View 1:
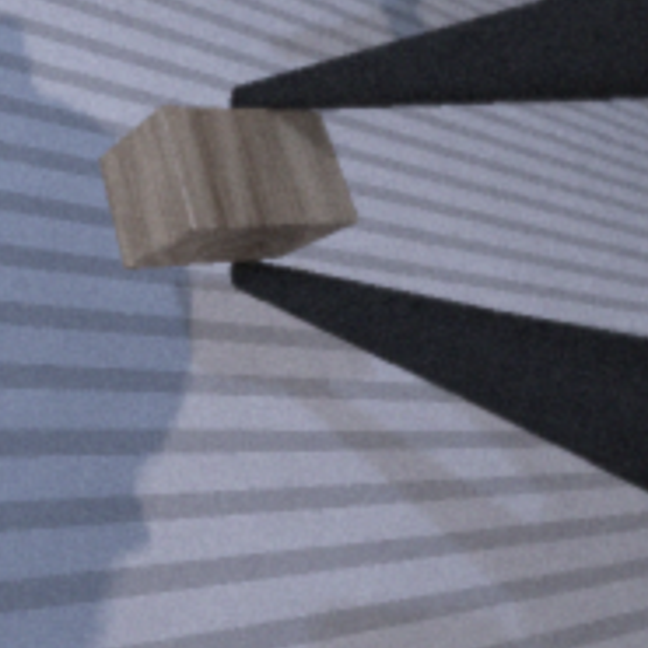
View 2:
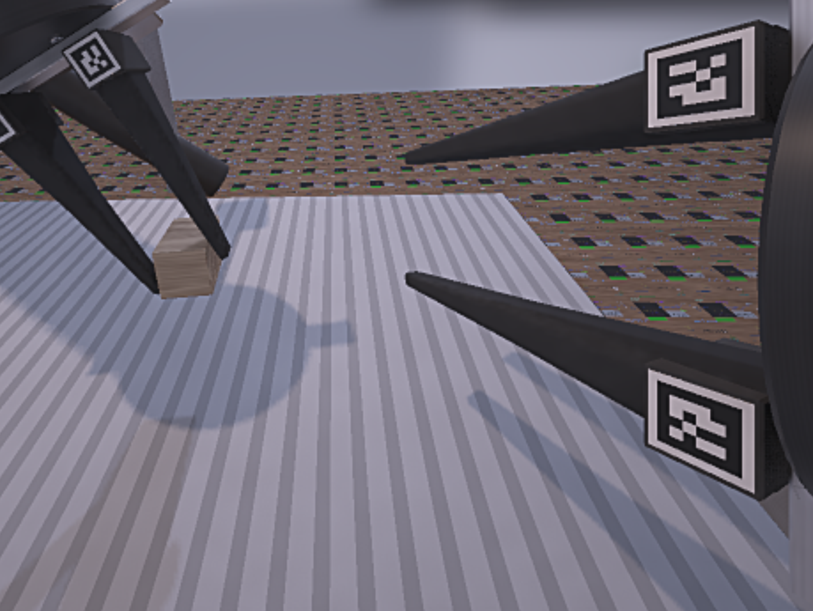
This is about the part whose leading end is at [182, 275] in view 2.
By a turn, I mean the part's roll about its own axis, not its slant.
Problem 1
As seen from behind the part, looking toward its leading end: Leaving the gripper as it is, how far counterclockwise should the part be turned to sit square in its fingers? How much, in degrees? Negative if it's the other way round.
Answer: -26
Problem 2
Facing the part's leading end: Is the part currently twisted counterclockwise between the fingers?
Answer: no
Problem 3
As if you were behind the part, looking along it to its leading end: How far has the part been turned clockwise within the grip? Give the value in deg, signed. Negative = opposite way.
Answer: -26
